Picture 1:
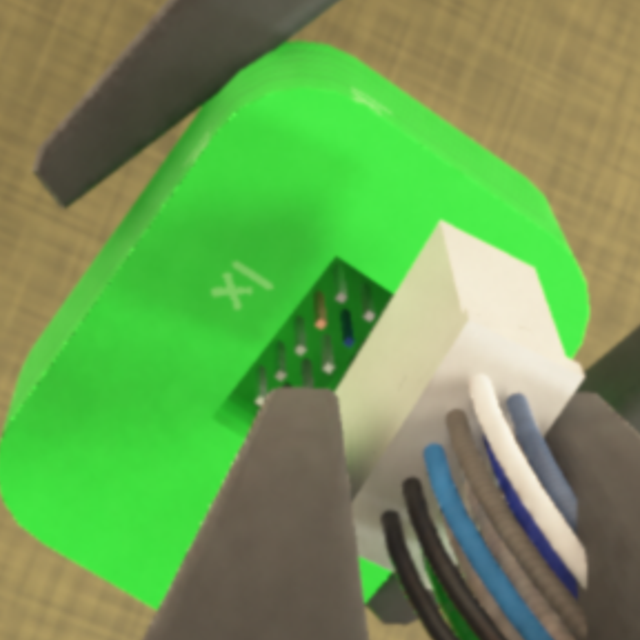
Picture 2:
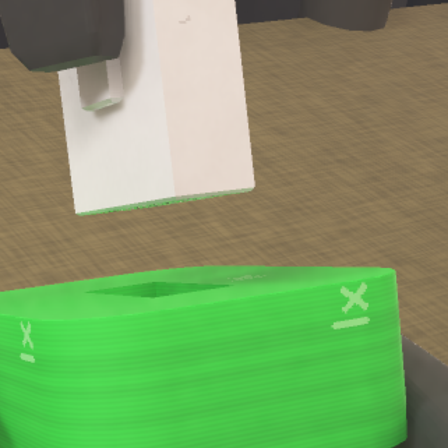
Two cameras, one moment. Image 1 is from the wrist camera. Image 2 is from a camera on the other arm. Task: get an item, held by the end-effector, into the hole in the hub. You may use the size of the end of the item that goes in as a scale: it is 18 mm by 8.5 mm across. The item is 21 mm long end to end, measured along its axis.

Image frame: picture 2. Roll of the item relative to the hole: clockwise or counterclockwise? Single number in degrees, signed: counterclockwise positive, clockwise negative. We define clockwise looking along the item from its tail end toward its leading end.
7
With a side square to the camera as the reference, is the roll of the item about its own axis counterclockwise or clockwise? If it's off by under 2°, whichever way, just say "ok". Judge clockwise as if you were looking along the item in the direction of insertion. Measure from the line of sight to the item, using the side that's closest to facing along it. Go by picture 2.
Counterclockwise
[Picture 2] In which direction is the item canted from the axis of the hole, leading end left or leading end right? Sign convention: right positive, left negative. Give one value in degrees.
1
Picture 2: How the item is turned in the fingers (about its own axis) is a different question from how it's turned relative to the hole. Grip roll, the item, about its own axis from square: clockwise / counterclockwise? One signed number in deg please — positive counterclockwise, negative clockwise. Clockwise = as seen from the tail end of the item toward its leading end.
-27
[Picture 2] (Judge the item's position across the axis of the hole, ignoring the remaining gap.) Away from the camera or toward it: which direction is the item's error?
Toward the camera.
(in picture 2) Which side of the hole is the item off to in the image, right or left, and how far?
Right, 1.5 mm
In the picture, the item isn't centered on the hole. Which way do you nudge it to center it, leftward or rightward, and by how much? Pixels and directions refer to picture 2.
Leftward, 1.5 mm
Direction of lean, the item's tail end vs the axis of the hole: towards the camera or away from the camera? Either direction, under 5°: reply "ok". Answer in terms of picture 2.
ok
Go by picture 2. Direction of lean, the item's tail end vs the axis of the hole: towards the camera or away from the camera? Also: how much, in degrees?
1° away
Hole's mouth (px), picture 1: [315, 366]
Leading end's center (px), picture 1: [428, 335]
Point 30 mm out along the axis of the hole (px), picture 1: [329, 540]
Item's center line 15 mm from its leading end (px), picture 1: [444, 421]
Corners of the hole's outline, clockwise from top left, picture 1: [336, 255], [422, 312], [295, 471], [210, 418]
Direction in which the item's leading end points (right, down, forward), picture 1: [0.02, -0.45, 0.90]
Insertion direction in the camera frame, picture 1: [0.01, -0.43, 0.90]
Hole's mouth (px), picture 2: [154, 289]
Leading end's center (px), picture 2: [160, 204]
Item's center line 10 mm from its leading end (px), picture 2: [147, 97]
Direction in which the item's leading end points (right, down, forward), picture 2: [0.13, 0.99, 0.08]
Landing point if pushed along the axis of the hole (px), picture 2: [169, 296]
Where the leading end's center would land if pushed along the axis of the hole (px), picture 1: [419, 294]
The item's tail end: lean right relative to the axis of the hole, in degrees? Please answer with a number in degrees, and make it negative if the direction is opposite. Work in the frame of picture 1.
-1
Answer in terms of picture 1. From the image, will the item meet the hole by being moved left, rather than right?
Yes
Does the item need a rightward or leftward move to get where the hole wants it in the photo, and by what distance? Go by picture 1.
Leftward, 9.7 mm
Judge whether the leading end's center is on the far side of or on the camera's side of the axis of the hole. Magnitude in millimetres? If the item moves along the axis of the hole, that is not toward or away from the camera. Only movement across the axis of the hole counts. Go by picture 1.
5.1 mm to the camera's side
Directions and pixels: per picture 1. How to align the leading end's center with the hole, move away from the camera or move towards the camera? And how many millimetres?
5.1 mm away
